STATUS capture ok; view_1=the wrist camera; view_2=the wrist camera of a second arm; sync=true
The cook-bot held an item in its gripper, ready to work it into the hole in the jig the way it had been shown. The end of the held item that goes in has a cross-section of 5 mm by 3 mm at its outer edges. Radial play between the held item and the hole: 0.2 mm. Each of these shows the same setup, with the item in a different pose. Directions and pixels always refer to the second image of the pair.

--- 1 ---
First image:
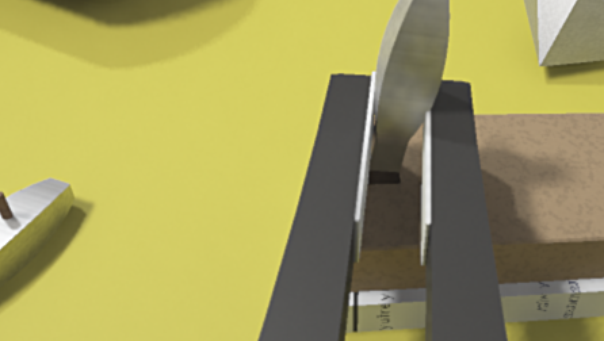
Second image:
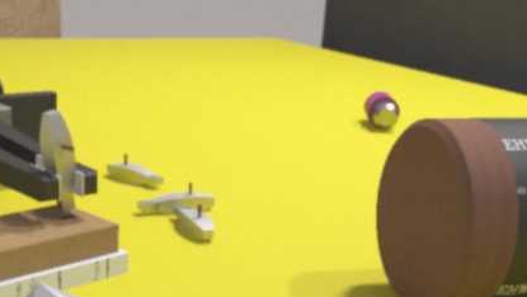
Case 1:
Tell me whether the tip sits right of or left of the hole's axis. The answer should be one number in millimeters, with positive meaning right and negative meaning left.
0.0
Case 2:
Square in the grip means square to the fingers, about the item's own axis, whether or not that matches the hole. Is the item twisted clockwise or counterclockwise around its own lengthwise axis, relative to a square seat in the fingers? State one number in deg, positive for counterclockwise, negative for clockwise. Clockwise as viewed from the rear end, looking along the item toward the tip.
+8
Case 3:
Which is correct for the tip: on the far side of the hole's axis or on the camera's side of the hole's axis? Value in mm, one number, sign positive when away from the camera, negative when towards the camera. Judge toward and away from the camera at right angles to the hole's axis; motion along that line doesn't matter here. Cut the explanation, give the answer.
0.0
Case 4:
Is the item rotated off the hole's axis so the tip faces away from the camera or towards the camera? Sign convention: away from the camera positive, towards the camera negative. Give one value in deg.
+5
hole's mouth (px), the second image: [67, 217]
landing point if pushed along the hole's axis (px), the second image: [67, 216]
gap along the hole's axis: 2.5 mm

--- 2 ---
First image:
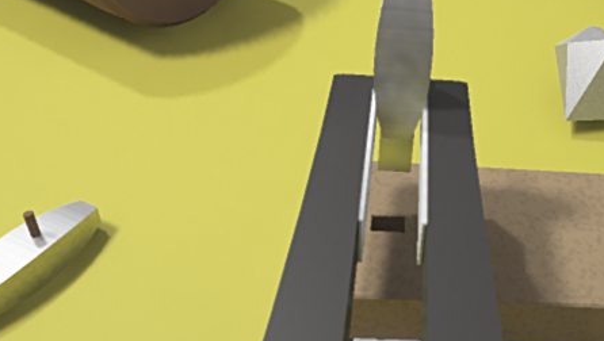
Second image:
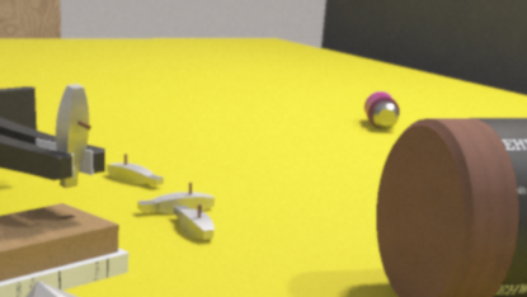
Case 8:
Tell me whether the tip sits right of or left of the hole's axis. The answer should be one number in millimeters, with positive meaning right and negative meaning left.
+0.5
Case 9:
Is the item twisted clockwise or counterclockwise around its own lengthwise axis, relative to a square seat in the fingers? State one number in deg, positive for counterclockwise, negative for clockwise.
0
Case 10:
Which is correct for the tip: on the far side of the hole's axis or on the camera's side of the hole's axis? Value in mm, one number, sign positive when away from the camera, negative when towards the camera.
-1.4
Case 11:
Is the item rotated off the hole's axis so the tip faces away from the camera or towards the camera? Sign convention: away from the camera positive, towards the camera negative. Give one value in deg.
+7
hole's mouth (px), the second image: [67, 217]
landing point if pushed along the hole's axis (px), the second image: [68, 218]
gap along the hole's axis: 10.7 mm

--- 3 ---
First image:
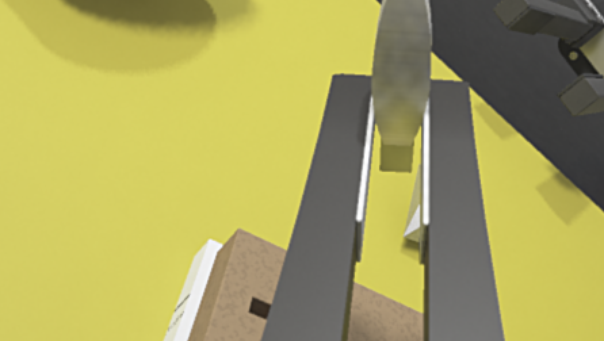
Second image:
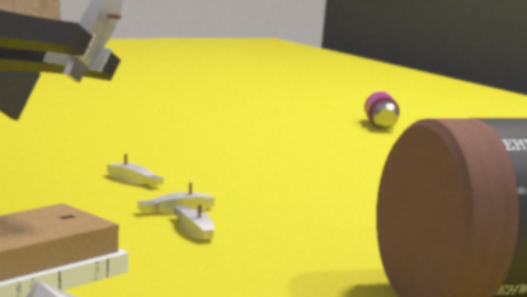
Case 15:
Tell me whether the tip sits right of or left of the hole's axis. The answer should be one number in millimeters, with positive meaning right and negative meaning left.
+1.7
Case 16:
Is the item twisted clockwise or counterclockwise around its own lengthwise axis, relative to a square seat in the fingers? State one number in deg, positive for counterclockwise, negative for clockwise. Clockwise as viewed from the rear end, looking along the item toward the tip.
0
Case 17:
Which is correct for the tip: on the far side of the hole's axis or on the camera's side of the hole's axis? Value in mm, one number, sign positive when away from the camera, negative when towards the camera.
+0.9
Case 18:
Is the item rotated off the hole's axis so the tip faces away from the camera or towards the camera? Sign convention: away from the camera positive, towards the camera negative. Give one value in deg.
-23
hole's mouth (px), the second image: [67, 217]
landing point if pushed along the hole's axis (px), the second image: [72, 216]
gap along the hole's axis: 43.8 mm
